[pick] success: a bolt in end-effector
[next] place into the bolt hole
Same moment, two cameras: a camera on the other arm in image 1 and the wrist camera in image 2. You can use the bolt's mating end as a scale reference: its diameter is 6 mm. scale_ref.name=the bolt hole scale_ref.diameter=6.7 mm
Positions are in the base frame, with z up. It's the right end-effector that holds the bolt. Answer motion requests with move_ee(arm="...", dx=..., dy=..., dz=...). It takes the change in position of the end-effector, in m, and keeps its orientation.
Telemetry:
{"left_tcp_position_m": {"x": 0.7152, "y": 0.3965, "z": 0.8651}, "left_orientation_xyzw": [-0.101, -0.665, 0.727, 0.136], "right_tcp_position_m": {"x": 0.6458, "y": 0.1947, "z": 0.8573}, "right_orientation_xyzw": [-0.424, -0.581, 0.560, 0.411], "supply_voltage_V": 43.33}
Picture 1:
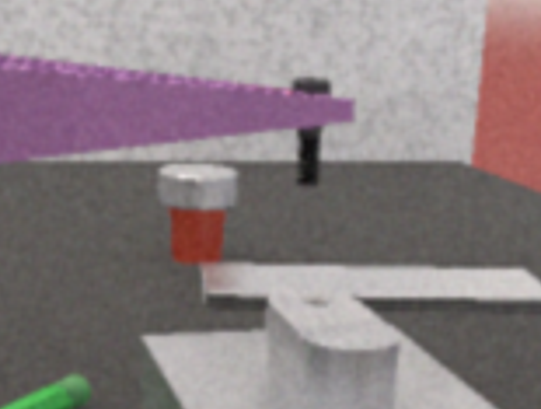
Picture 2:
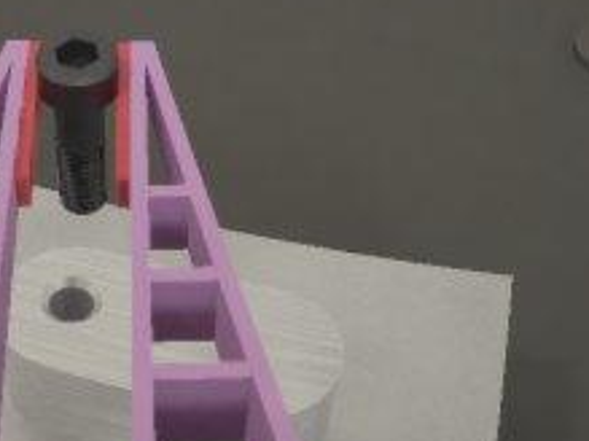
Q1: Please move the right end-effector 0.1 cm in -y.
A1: move_ee(arm="right", dx=0.0000, dy=-0.0010, dz=0.0000)

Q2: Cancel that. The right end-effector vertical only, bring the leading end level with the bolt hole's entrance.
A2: move_ee(arm="right", dx=0.0000, dy=0.0000, dz=-0.0304)
